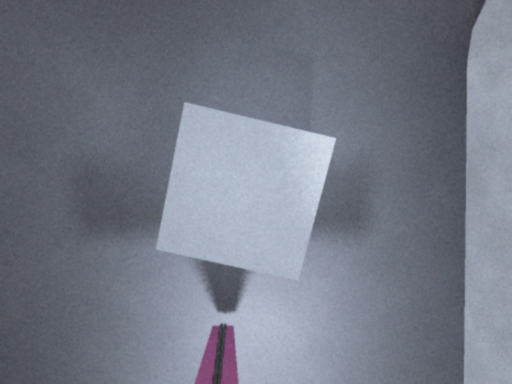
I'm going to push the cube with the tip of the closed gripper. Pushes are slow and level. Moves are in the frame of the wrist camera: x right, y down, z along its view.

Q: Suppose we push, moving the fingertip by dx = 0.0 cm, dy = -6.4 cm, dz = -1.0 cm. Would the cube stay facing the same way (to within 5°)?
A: No.

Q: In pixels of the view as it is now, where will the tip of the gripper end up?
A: [220, 167]
